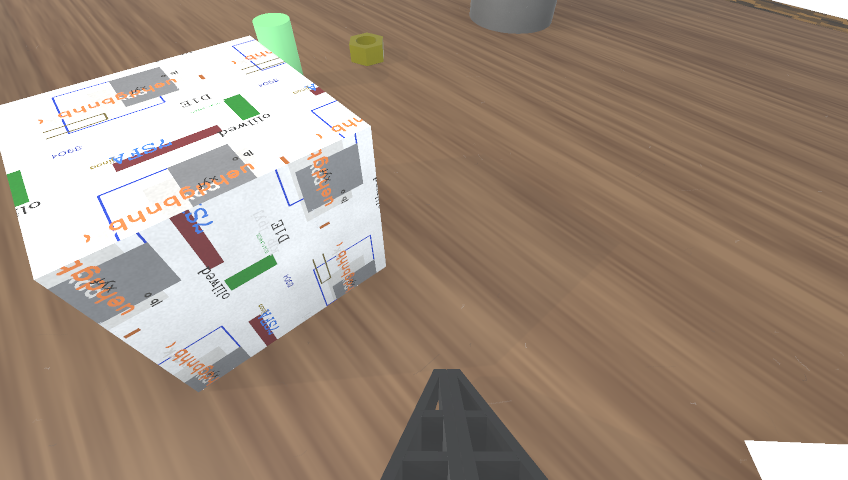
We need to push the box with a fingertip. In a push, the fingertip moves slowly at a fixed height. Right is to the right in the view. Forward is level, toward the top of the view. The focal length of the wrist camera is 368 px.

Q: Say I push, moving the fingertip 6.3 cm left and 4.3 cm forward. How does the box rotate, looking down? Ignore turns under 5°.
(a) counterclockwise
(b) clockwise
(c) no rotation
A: c
